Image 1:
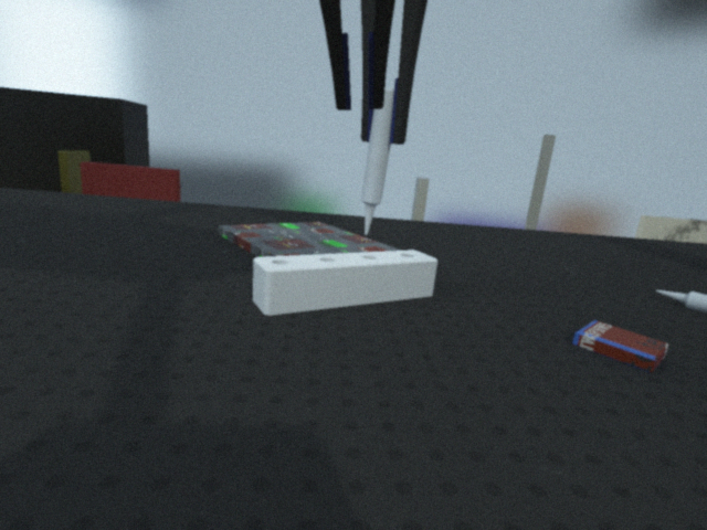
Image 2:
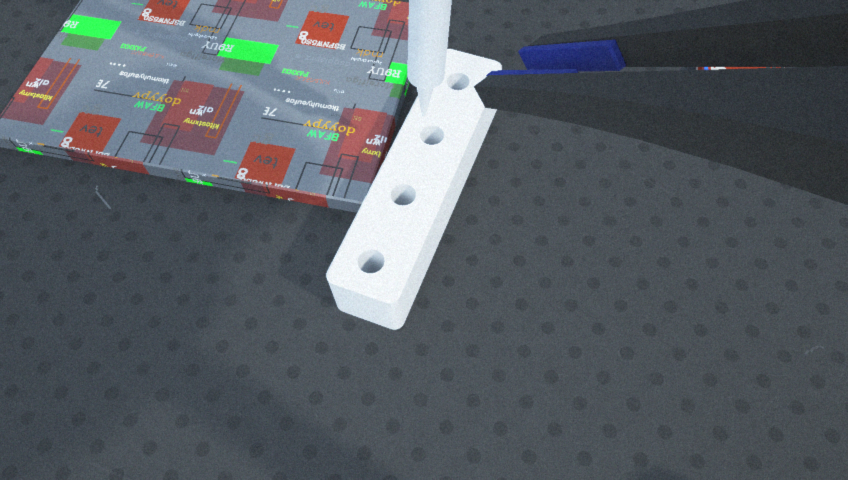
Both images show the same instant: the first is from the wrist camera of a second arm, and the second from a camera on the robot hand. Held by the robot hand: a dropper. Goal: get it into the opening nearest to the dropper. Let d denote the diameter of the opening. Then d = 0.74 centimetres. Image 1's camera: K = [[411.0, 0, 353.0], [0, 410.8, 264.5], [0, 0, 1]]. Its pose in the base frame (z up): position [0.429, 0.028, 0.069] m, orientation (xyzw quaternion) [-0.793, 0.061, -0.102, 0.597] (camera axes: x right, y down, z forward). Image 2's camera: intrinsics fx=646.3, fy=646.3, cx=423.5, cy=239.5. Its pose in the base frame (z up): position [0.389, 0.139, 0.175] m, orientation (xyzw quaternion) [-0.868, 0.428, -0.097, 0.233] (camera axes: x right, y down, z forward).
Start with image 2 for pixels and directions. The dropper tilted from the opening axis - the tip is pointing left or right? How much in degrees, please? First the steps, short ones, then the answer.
Tip at (423, 115)
30 mm back along its center line: (428, 35)
If it were straight, that would be at (419, 34)
The difference has a component of 8.5 px right
At about 4.09 px/mm, that's 8.5 / 4.09 = 2.1 mm
Its upper end leans asin(2.1 / 30) = 4° that way, so its tip points left
Answer: 4 degrees left
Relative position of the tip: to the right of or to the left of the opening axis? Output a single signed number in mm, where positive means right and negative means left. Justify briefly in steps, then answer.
Tip at (423, 115), opening at (432, 135)
Gap along the axis ≈ 11.3 mm
Pushed straight in, it lands at (424, 139)
Its miss has a component of 7.4 px left
Scale that way ≈ 3.32 px/mm
Offset = 7.4 / 3.32 = 2.2 mm
Answer: -2.2
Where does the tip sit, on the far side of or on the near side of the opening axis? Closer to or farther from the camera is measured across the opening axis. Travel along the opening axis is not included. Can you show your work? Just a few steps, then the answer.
Image 2: tip at (423, 115), opening at (432, 135)
Image 1: tip at (365, 234), opening at (369, 257)
Let g be the gap along the axis, d the offset away from image 2's camera, and s the offset to the right in image 2
s ≈ -2.2 mm
In image 2 it looks 5.7 mm out along the axis: 0.62 g + 0.78 d + 0.01 s = 5.7
In image 1 it looks 10.9 mm out along the axis: 0.97 g + 0.2 d - 0.14 s = 10.9
Solving: g = 11.3 mm, d = -1.6 mm
Answer: Near side
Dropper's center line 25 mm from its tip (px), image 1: (373, 182)
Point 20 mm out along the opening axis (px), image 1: (373, 217)
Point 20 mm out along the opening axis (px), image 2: (430, 89)
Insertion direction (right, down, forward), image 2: [0.03, 0.49, 0.87]
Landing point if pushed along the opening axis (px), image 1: (363, 256)
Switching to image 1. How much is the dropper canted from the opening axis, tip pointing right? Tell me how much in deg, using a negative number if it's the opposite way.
-3
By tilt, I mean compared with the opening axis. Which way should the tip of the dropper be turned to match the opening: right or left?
Right
